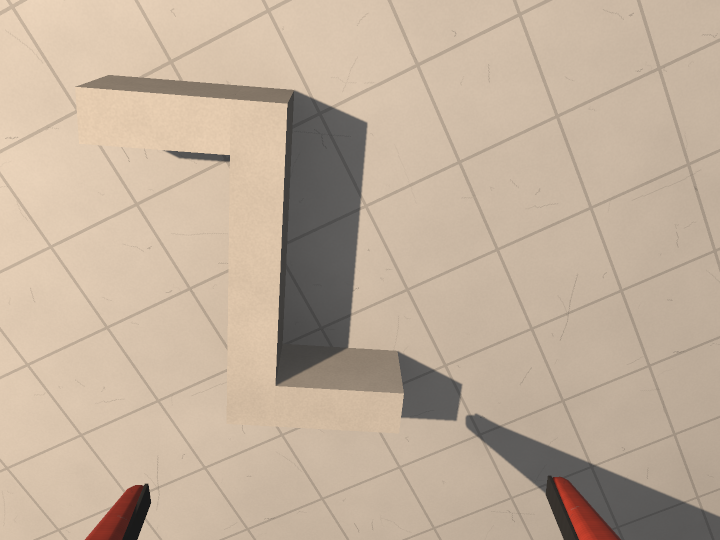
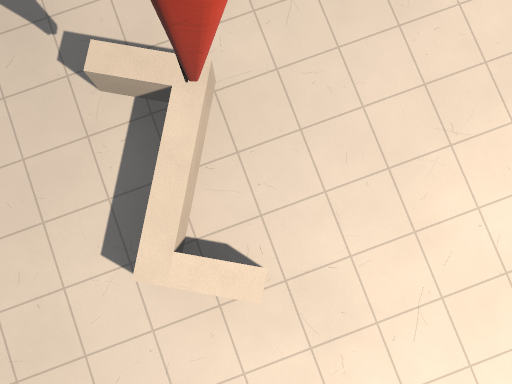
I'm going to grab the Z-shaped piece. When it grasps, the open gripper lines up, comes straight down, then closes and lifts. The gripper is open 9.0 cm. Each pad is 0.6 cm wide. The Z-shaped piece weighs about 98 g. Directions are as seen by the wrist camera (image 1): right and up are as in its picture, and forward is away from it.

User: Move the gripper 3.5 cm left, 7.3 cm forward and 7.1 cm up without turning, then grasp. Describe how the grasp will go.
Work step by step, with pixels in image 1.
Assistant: Open fingertips: (110, 207) and (381, 204)
Their height above the table: 1.9 cm
Way in: clear.
The fingers overlap it by 1.2 cm from their tips.
Width at the pads: 1.6 cm
Once gripped, the pads press on it head-on.
Weight: about 98 g
Center of mass: (259, 261), 2.1 cm horizontally from the middle of where it's gripped
The pads can hold that.
Answer: It's held firmly, and lifts cleanly.

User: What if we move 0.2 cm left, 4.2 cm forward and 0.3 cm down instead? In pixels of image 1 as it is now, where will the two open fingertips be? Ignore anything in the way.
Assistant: (186, 455) and (498, 449)

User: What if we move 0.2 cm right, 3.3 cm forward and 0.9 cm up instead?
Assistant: (192, 421) and (519, 415)
